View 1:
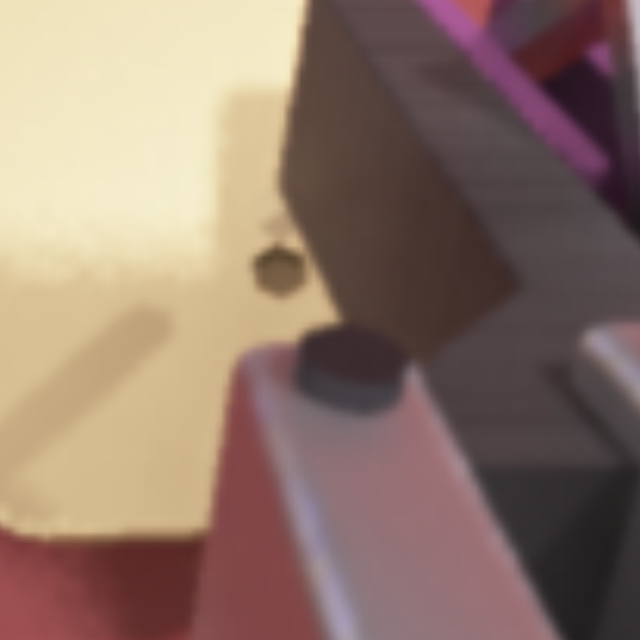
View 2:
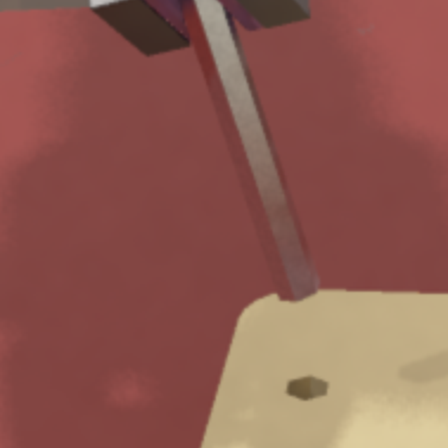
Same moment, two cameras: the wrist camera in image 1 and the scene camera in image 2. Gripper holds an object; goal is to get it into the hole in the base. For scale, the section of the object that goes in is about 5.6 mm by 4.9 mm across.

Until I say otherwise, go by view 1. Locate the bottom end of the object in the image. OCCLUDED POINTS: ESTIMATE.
(280, 214)

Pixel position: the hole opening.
(279, 271)

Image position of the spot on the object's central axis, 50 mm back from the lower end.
(505, 59)

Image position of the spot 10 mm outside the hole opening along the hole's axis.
(281, 252)

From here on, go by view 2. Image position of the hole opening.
(307, 388)

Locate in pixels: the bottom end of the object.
(300, 293)

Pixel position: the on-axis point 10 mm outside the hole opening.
(305, 319)

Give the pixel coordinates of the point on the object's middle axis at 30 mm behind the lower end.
(227, 75)

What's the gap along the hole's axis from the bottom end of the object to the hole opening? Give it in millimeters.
15 mm

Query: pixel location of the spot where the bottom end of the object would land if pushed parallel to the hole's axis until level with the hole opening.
(303, 399)

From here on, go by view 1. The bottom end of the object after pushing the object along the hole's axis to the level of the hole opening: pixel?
(278, 246)

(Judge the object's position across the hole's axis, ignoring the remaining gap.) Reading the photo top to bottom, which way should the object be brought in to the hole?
Toward the bottom

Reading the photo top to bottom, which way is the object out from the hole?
Toward the top

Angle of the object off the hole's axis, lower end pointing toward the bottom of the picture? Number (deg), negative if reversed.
-1

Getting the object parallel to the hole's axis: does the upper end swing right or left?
left

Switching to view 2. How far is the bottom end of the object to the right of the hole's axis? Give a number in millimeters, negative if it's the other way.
0
